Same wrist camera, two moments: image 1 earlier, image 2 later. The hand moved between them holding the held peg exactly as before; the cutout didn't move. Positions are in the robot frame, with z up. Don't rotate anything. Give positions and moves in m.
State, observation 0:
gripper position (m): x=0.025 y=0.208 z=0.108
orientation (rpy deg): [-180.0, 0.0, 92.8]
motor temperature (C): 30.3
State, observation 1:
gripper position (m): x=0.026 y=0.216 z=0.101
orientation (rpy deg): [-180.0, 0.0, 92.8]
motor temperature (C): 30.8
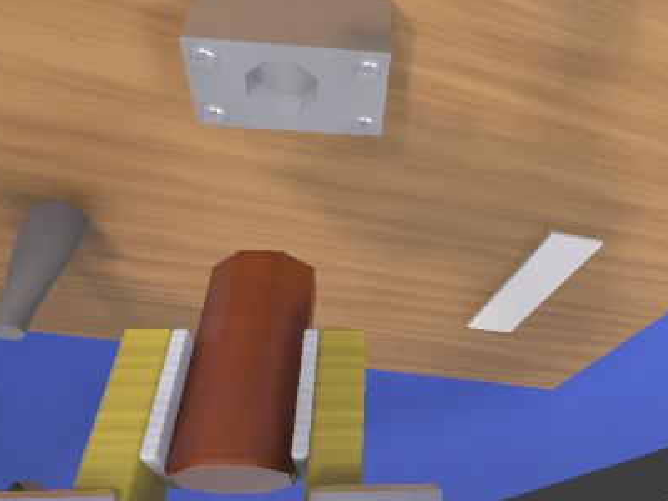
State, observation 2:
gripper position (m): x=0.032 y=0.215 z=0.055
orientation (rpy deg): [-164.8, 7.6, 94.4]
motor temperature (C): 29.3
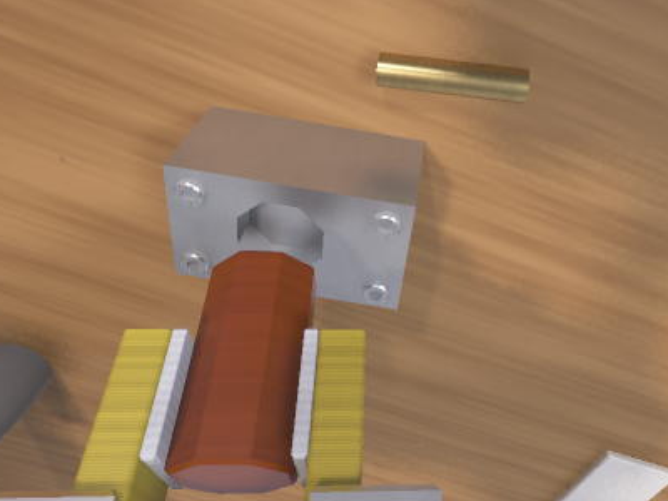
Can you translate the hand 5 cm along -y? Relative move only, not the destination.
x=0.000 y=-0.050 z=0.000
